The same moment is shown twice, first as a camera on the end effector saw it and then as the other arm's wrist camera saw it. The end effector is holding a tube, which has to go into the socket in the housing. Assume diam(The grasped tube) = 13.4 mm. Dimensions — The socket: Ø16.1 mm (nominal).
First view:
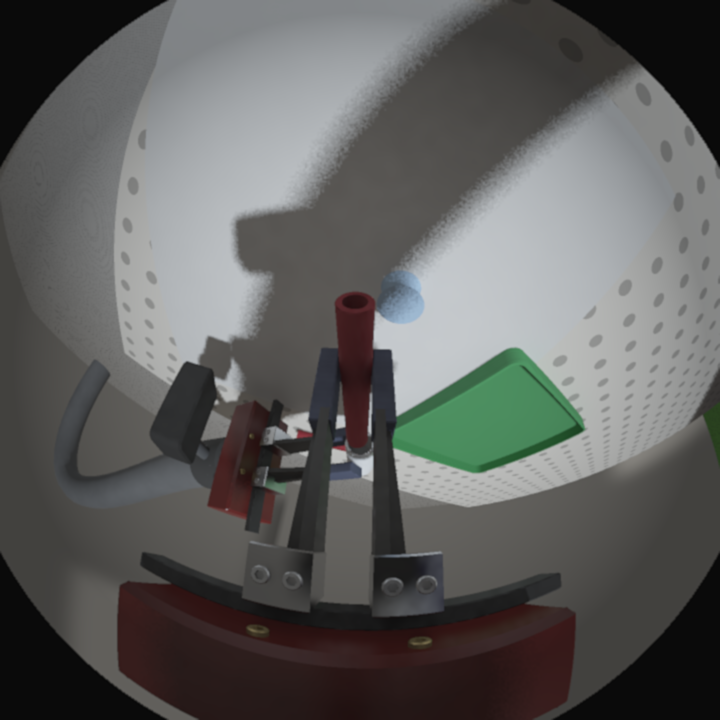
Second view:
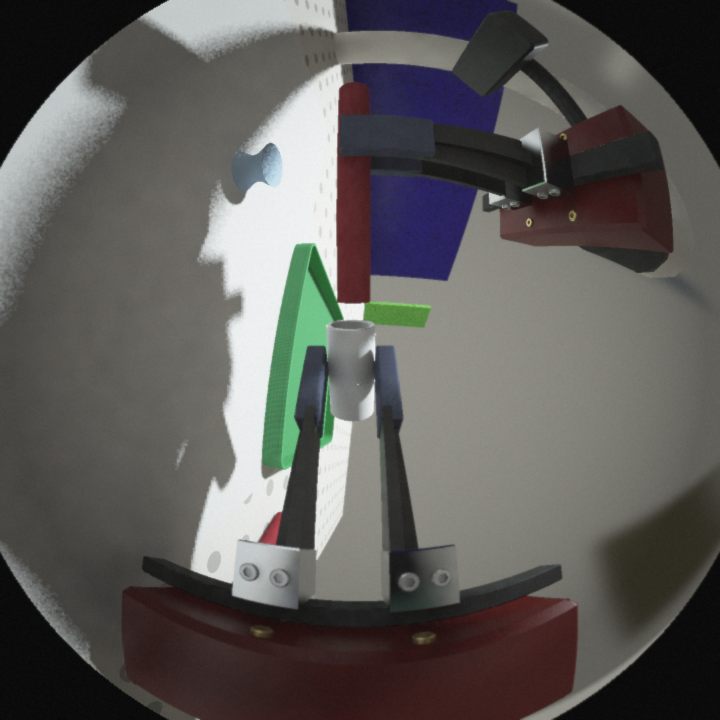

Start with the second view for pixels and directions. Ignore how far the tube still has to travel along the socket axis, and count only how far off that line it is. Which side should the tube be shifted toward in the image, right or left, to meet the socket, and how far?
Left, 1.2 mm
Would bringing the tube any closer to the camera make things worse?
Yes
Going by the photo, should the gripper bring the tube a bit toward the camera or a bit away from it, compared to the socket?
A bit away from the camera, 2.1 mm.
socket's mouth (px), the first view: (360, 443)
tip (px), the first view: (357, 438)
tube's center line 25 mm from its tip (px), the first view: (356, 418)
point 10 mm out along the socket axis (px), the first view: (360, 436)
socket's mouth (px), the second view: (350, 324)
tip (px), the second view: (353, 301)
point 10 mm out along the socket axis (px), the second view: (350, 300)
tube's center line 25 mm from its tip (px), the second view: (353, 239)
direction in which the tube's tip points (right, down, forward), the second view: [0.00, 0.94, 0.35]
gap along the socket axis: 9.8 mm
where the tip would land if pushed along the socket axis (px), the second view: (353, 325)
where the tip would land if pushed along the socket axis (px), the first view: (357, 444)
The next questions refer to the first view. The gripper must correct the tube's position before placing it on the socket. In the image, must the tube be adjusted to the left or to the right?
To the right
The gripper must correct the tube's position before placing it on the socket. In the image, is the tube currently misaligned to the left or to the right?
To the left
